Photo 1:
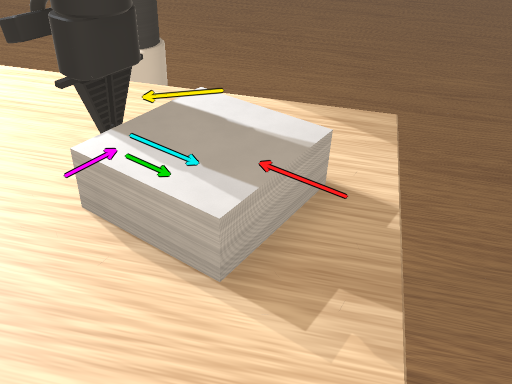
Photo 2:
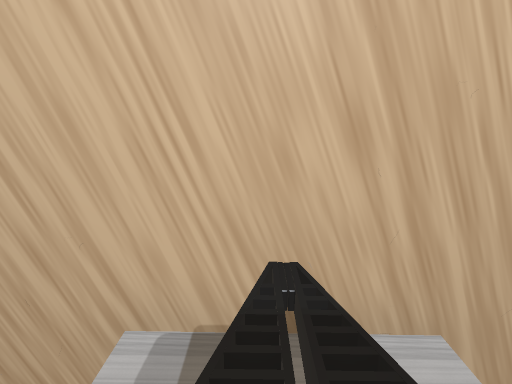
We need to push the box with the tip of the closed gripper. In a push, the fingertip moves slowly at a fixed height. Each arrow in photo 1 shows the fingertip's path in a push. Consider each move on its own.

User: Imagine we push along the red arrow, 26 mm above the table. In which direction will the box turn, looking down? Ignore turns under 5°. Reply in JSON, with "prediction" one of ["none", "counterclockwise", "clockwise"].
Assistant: {"prediction": "counterclockwise"}

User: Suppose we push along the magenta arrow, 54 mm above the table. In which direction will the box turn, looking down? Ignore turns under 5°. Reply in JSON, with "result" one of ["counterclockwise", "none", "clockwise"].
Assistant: {"result": "clockwise"}
